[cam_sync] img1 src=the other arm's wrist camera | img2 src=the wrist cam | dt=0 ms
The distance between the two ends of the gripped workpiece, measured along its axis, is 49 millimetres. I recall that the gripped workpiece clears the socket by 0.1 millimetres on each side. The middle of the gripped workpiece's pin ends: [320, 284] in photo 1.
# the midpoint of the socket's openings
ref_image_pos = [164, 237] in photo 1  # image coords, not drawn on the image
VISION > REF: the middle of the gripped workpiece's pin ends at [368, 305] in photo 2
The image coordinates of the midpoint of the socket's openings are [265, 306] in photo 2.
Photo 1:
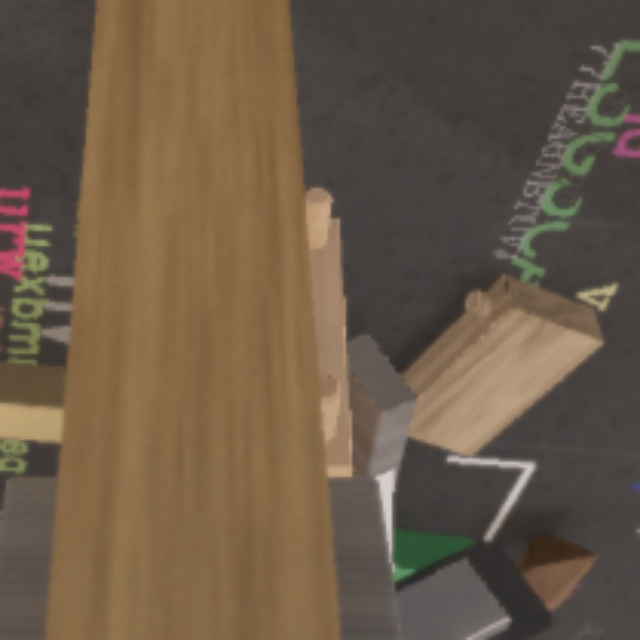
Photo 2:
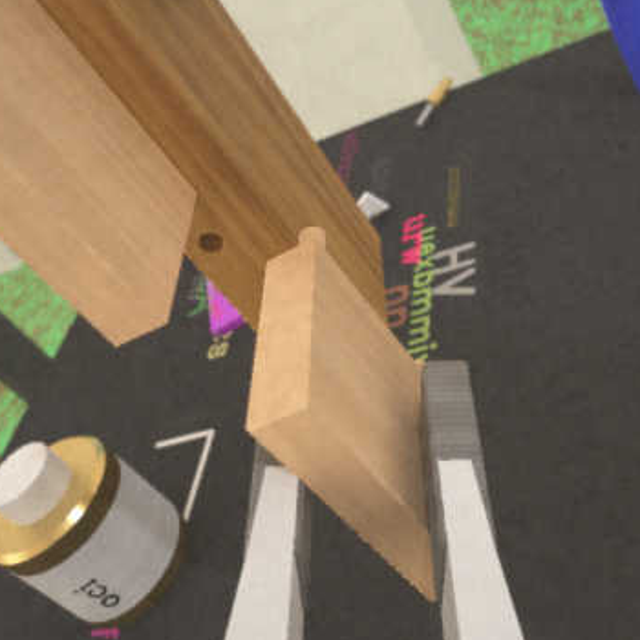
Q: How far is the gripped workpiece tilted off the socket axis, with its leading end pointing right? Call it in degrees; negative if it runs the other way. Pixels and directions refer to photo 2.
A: 1
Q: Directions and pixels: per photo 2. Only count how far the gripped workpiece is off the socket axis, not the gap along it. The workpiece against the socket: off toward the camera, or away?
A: toward the camera
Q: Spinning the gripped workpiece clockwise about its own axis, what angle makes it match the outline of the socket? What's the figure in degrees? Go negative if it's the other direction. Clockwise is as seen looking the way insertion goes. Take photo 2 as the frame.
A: 2
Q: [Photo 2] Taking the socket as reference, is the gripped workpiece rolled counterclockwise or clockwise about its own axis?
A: counterclockwise
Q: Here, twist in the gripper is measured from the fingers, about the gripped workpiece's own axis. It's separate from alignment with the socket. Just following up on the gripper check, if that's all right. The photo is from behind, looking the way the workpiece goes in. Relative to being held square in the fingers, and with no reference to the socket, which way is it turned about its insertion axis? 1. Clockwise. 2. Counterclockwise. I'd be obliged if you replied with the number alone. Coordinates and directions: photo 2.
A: 2
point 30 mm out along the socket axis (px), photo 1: [167, 362]
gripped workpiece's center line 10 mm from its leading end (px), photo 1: [315, 326]
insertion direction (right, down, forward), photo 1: [0.00, -0.66, -0.75]
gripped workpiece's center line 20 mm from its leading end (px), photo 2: [371, 378]
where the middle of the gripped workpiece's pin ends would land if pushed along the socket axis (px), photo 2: [366, 267]
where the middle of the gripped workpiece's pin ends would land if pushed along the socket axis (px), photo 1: [326, 230]
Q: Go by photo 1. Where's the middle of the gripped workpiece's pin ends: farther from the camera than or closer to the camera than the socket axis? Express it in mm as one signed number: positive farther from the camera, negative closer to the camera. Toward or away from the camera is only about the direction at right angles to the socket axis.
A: 3
